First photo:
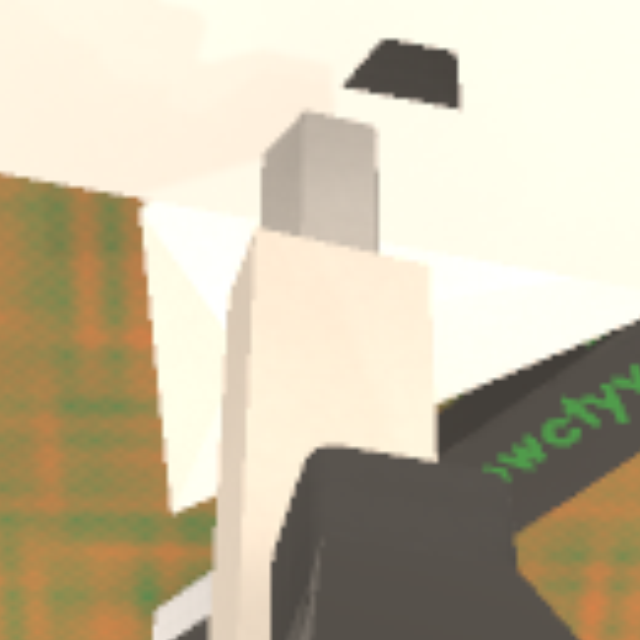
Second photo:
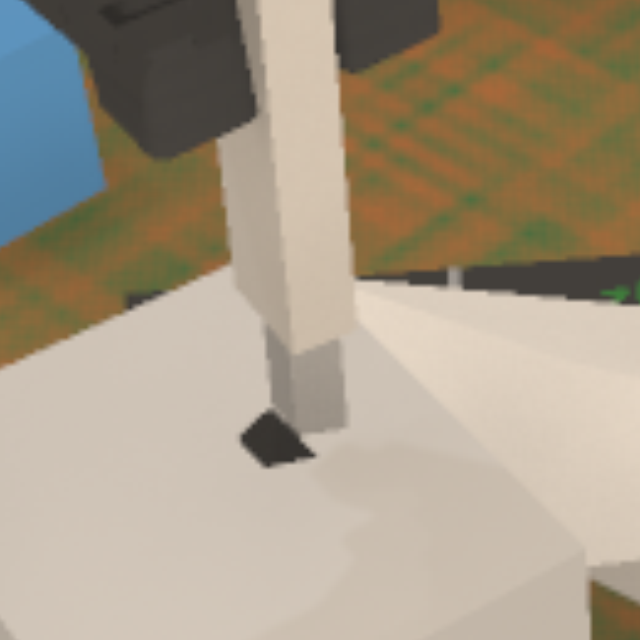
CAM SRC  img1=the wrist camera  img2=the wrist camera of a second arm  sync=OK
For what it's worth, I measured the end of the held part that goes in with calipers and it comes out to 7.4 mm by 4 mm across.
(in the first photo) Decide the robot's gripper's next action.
Tilt the held part's tail end 3° closer to the camera, pivoting on its tip. Turn it 3° counterclockwise, as seen from its tail end. Shift the held part 5.1 mm right. Then slide it straight in.
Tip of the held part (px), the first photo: (330, 140)
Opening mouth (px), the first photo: (410, 72)
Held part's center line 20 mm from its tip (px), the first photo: (327, 390)
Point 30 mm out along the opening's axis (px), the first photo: (426, 423)
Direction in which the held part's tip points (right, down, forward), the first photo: [-0.01, -0.63, 0.78]
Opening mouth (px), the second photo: (272, 442)
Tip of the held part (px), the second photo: (306, 413)
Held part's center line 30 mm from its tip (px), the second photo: (278, 130)
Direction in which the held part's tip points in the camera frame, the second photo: [-0.07, 0.73, 0.68]
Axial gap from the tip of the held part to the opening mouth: 6.6 mm
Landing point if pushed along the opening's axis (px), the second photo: (314, 467)
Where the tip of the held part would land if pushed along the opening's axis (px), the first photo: (330, 73)
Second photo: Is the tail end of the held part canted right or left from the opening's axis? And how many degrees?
Right, 2°
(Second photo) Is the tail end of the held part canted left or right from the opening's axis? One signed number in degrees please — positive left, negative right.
-2
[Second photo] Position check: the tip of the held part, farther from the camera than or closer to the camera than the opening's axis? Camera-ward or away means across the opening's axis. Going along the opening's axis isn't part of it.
Closer
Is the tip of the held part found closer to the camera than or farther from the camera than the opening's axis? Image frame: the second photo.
Closer
